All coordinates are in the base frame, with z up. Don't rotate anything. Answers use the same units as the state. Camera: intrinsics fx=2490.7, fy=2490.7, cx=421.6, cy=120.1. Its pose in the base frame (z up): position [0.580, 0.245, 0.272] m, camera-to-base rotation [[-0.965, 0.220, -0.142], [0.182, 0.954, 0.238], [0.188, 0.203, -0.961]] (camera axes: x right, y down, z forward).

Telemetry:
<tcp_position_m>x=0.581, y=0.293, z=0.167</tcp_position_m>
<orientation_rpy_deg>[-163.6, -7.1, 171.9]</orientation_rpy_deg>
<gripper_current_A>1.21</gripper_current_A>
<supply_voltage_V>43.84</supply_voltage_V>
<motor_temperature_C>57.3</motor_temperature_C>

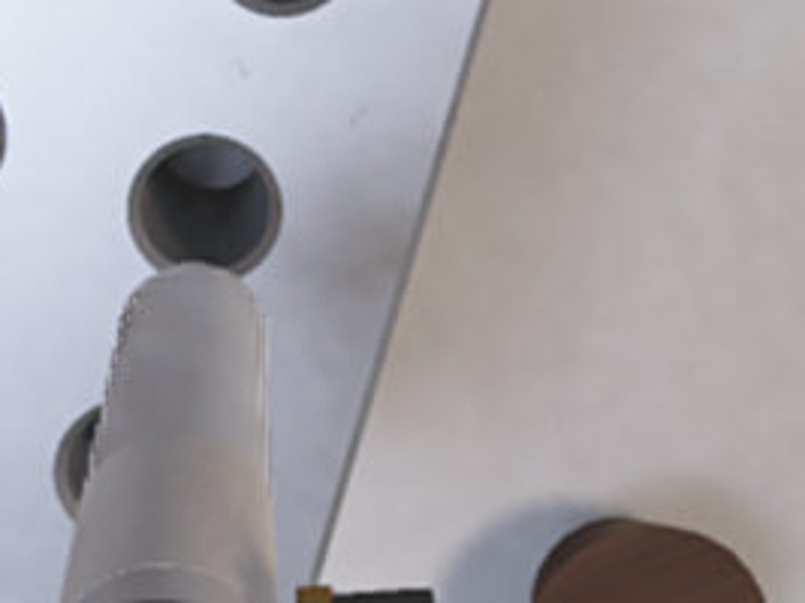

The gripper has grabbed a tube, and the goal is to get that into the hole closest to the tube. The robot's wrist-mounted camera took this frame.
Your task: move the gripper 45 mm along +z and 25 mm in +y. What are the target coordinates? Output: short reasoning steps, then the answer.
Now at x=0.581, y=0.293, z=0.167
Move by x=0.000, y=0.025, z=0.045
x: 0.581 + 0.000 = 0.581
y: 0.293 + 0.025 = 0.318
z: 0.167 + 0.045 = 0.212
Answer: x=0.581, y=0.318, z=0.212

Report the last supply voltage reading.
43.84 V

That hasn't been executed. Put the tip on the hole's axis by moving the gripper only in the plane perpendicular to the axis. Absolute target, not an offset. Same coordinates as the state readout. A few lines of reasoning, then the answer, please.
Now at x=0.581, y=0.293, z=0.167
Move by x=0.000, y=-0.001, z=0.000
x: 0.581 + 0.000 = 0.581
y: 0.293 - 0.001 = 0.292
z: 0.167 + 0.000 = 0.167
Answer: x=0.581, y=0.292, z=0.167
